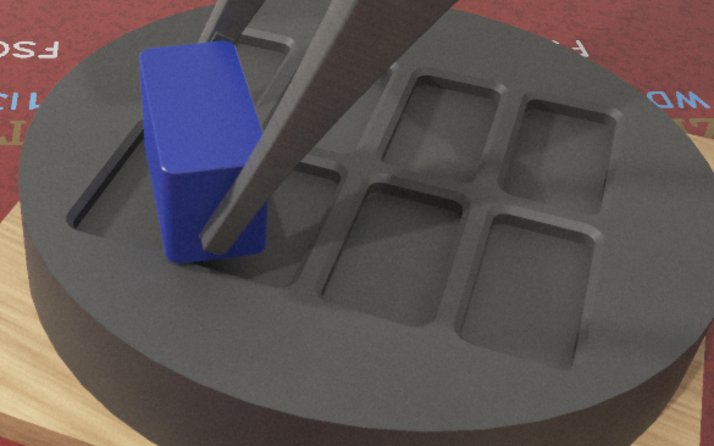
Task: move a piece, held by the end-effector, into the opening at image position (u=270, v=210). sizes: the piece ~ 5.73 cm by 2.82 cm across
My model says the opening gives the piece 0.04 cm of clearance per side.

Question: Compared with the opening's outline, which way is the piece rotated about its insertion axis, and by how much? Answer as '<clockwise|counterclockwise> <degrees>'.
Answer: counterclockwise 30
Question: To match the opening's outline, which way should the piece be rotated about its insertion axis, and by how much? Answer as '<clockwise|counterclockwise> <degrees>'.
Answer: clockwise 30
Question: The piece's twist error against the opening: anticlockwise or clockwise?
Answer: The twist error is anticlockwise.
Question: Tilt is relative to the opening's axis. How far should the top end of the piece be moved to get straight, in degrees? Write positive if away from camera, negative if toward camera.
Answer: +3°
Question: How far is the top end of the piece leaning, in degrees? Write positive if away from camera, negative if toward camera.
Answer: -3°
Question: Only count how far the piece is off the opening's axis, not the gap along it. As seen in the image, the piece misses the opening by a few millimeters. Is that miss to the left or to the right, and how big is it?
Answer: To the left, 21 mm
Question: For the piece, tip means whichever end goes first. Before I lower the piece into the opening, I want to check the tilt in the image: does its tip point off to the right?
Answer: Yes
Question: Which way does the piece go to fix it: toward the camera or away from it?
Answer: Toward the camera, 2 mm.
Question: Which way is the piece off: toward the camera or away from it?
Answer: Away from the camera, 2 mm.
